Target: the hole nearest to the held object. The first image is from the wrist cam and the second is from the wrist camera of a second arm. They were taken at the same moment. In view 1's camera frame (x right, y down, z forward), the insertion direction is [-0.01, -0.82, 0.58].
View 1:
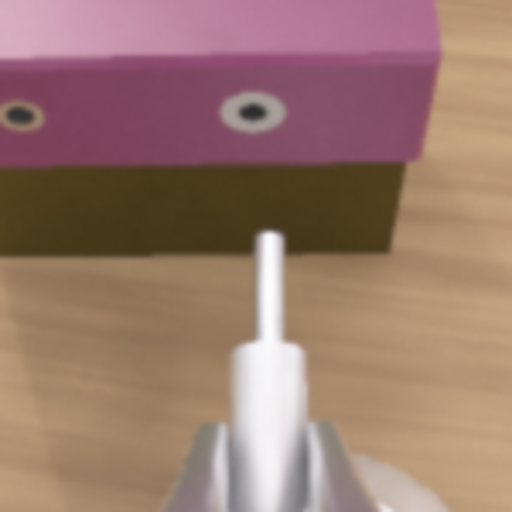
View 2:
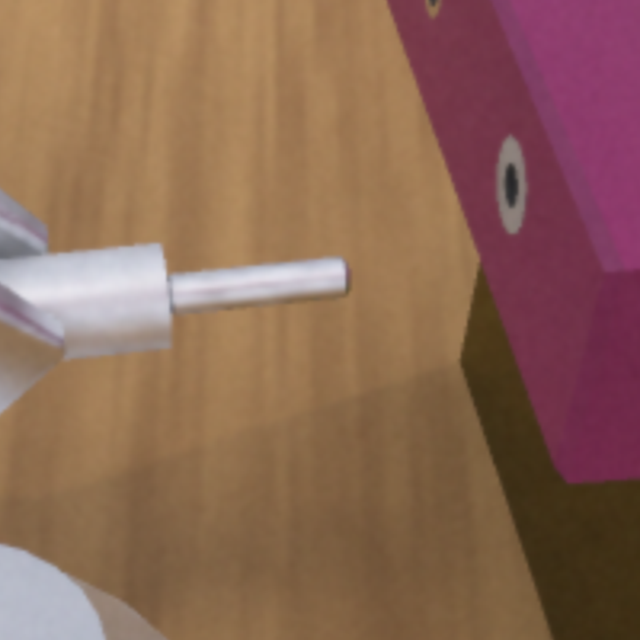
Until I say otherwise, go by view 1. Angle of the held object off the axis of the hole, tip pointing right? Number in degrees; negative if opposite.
1.3
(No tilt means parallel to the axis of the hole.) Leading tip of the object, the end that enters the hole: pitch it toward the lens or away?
Away
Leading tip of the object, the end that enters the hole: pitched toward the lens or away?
Toward the lens
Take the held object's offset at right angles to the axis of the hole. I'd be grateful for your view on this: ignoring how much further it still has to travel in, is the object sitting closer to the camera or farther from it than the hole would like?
farther
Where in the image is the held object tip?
[269, 235]
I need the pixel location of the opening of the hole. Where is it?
[252, 112]
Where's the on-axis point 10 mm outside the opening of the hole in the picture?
[253, 170]
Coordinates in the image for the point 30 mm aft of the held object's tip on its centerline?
[268, 440]
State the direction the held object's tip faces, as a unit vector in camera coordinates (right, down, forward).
[0.01, -0.86, 0.50]
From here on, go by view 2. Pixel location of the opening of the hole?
[511, 185]
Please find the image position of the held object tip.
[348, 276]
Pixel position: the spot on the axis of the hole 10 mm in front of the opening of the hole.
[410, 190]
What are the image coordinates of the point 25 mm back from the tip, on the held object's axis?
[93, 303]
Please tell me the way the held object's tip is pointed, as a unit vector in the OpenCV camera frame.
[0.99, -0.11, 0.06]
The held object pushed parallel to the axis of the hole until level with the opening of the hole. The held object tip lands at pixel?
[502, 267]
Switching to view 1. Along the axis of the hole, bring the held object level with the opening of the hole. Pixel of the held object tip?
[267, 146]
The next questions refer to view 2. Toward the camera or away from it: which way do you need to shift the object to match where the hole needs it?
Toward
